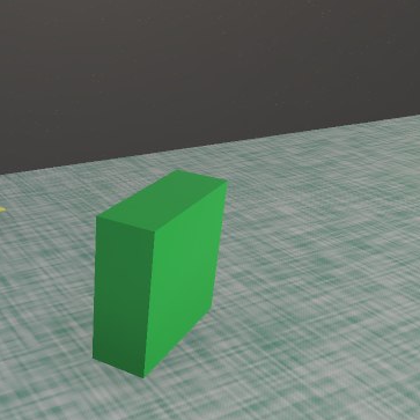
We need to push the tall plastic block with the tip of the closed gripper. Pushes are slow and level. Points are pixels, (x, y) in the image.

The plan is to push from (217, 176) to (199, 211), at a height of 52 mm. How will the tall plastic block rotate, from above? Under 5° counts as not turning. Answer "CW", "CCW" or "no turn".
CW

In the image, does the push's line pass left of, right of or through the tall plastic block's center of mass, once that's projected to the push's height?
Right of it

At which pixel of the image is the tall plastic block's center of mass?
(161, 268)

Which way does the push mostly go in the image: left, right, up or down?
down
